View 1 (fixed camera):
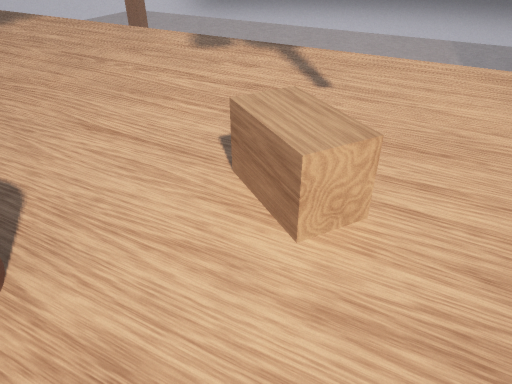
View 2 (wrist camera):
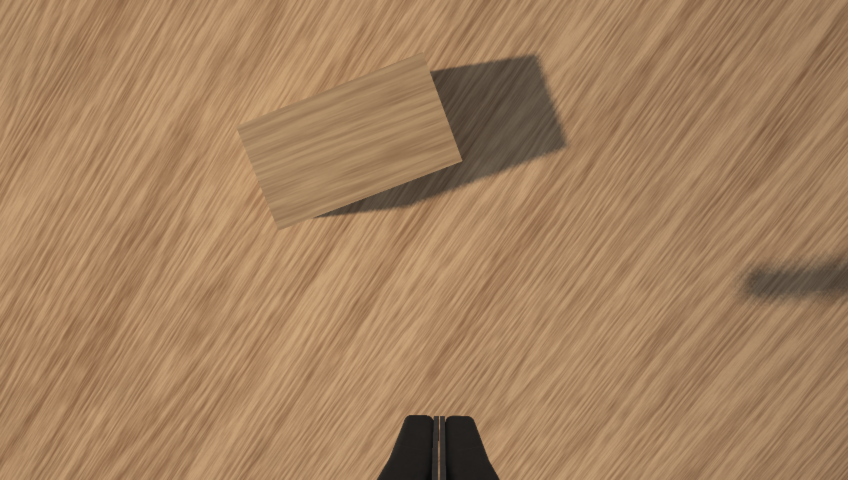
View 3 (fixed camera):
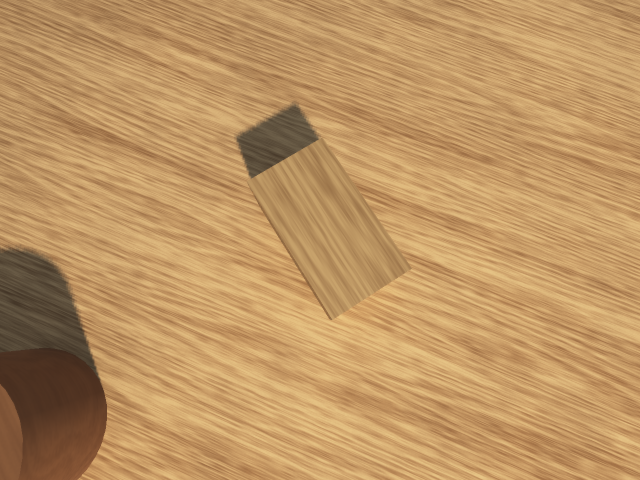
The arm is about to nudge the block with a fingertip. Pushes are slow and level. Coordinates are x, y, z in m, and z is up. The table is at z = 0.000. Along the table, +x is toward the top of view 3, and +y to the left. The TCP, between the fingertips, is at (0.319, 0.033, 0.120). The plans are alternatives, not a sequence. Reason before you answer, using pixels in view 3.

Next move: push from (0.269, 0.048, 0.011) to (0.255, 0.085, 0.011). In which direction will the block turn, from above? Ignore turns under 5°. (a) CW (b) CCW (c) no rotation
Center of mass: (326, 234)
Path: (418, 249) to (344, 278)
Looking along the push, its line passes 0.021 m left of the center of mass.
Pushing on the left turns it clockwise.
Answer: a

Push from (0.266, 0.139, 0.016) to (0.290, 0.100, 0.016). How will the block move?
Center of mass: (326, 234)
Path: (233, 253) to (313, 205)
Looking along the push, its line passes 0.017 m left of the center of mass.
Pushing on the left turns it clockwise.
Answer: It slides, and turns clockwise by about 35° (seen from above).

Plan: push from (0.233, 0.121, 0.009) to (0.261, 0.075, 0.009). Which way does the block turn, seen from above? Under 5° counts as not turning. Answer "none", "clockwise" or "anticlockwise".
Center of mass: (326, 234)
Path: (269, 324) to (364, 266)
Looking along the push, its line passes 0.022 m right of the center of mass.
Pushing on the right turns it counterclockwise.
Answer: anticlockwise

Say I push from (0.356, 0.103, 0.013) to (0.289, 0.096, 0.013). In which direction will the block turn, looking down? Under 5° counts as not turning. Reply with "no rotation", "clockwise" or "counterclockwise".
Center of mass: (326, 234)
Path: (308, 90) to (321, 209)
Looking along the push, its line passes 0.001 m right of the center of mass.
That leaves almost no lever to turn it.
Answer: no rotation
